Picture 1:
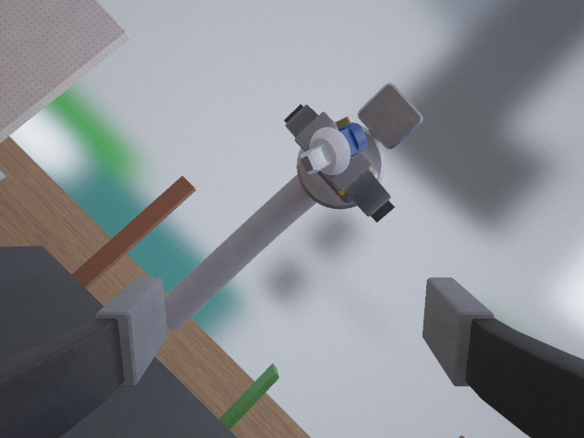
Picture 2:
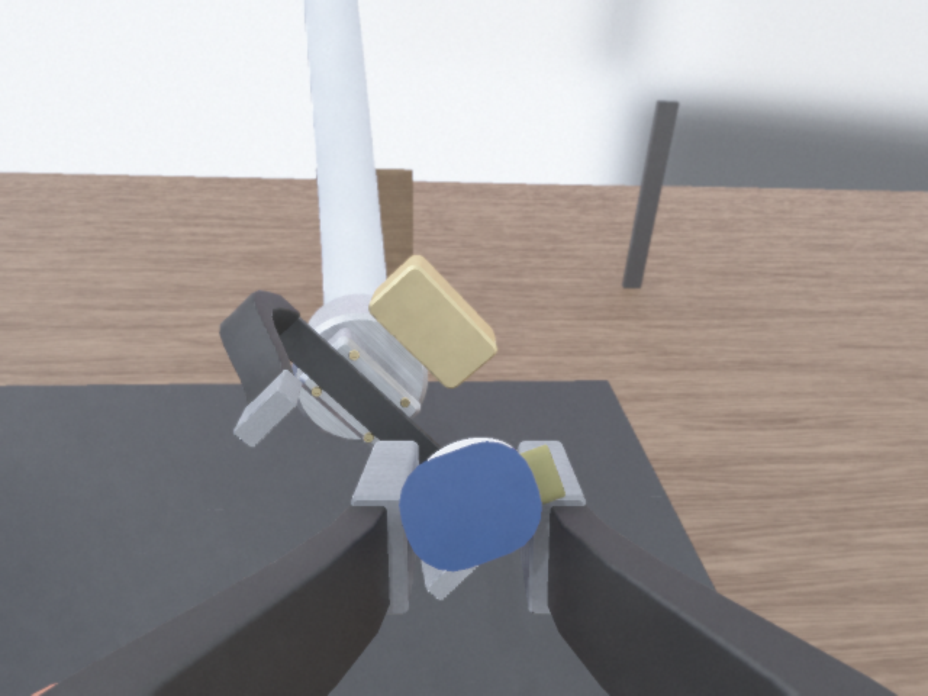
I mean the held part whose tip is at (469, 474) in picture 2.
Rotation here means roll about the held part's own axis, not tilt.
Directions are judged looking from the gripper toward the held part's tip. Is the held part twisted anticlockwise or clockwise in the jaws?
anticlockwise
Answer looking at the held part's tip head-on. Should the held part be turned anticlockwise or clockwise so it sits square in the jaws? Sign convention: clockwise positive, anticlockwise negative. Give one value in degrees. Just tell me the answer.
-20
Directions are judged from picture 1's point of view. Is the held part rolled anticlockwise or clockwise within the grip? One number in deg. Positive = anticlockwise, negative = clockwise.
-20
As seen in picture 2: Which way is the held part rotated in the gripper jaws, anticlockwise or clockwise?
anticlockwise
